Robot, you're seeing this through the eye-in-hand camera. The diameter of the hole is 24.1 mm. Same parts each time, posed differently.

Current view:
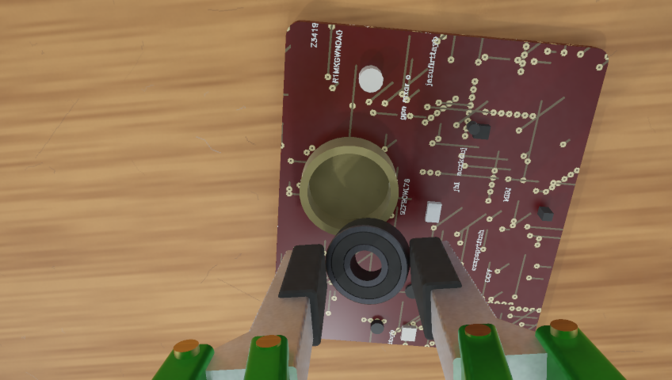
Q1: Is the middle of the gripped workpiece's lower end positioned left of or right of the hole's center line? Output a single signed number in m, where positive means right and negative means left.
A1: 0.0054

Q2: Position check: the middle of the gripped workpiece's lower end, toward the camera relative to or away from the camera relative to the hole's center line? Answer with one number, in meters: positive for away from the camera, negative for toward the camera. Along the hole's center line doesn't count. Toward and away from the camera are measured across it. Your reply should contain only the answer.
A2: 0.0183

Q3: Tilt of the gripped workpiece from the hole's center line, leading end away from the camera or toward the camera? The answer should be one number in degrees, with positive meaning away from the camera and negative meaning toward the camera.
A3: 10

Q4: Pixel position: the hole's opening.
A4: [349, 193]

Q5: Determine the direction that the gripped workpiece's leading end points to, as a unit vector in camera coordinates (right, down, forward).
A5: [0.23, -0.23, 0.94]

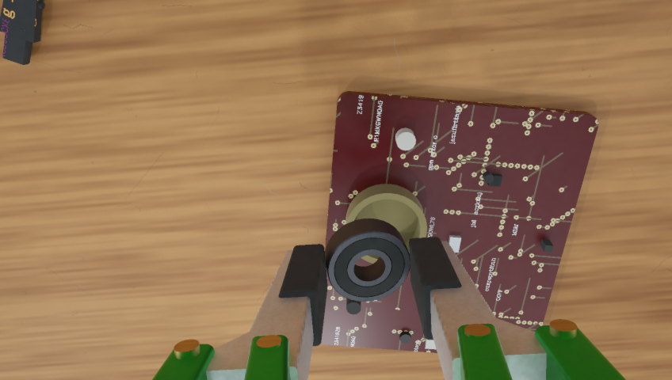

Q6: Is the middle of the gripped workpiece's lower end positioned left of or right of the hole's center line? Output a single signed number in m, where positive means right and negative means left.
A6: -0.0076

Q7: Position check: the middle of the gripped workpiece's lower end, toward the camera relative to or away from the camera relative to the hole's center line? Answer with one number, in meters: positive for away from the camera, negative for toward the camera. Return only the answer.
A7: -0.0102

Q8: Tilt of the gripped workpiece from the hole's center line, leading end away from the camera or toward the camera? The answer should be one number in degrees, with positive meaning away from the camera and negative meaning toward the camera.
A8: -5

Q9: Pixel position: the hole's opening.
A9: [386, 230]

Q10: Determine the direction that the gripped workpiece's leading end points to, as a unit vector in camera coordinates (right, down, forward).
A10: [-0.14, -0.45, 0.88]

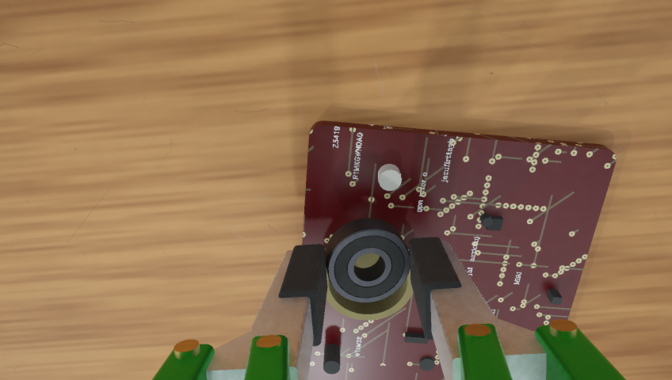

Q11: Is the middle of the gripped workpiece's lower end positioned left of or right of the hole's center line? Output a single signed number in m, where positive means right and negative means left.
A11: -0.0005

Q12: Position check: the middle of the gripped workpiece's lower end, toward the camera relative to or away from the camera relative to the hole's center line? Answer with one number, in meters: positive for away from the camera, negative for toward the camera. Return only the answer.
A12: -0.0107

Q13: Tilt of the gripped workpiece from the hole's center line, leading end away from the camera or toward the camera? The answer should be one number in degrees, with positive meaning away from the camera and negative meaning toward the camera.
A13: 0

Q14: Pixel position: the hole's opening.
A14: [368, 281]

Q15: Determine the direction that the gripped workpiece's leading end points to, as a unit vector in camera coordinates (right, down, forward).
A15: [-0.14, -0.38, 0.91]

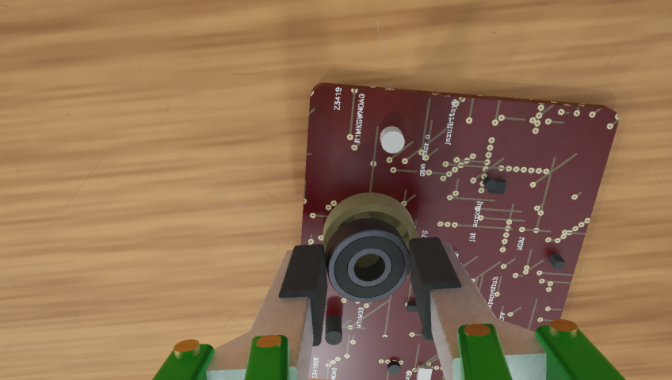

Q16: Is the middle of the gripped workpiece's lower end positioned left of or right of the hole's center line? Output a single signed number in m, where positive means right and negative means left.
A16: -0.0020

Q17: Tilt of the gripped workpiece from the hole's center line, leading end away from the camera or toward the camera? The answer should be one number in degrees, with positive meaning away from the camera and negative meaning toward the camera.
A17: -1

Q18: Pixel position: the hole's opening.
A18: [370, 247]

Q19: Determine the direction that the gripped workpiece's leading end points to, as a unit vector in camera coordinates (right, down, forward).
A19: [-0.14, -0.40, 0.90]

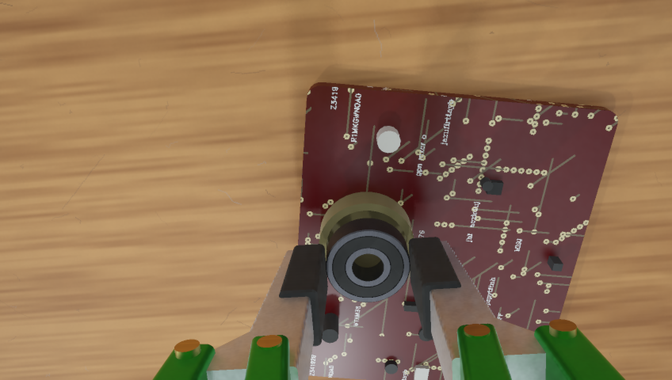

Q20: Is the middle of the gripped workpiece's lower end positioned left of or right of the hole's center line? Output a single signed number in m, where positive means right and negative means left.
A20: 0.0000

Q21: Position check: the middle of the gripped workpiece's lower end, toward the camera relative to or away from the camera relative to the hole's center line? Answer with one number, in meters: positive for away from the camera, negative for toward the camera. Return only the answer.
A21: 0.0000

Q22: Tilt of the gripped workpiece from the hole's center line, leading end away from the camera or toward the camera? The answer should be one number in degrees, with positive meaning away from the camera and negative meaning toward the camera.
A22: 0

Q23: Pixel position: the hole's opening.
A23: [366, 246]

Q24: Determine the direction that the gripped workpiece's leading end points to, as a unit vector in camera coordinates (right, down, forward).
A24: [0.01, -0.40, 0.92]

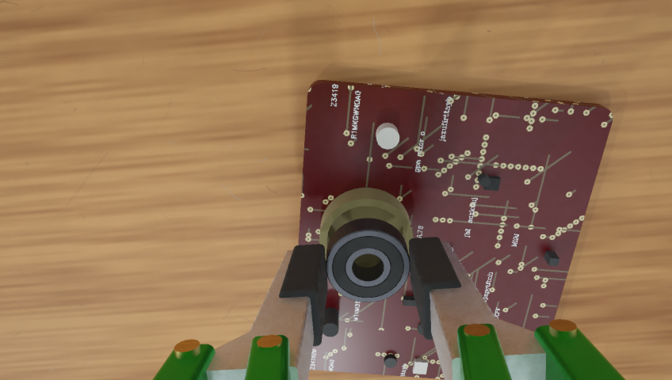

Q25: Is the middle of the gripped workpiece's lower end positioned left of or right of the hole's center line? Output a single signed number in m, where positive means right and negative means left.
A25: 0.0000

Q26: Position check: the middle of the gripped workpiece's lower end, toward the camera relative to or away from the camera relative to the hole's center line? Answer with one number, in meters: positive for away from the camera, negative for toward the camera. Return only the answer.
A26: 0.0000

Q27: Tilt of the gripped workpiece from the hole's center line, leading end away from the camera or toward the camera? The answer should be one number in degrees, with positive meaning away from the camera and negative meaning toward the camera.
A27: 0

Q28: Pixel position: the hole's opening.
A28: [366, 241]

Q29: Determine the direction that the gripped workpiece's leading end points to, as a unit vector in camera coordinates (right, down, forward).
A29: [0.00, -0.40, 0.92]

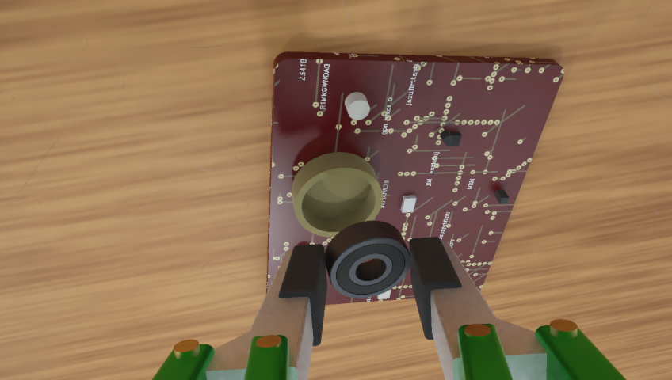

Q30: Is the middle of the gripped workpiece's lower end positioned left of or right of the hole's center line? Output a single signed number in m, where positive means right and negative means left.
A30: 0.0034

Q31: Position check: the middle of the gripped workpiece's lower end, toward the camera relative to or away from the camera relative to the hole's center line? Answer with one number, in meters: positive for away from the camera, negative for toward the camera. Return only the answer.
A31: 0.0016

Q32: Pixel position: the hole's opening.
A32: [339, 204]

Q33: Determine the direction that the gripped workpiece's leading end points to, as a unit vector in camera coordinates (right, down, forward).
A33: [-0.22, -0.61, 0.76]
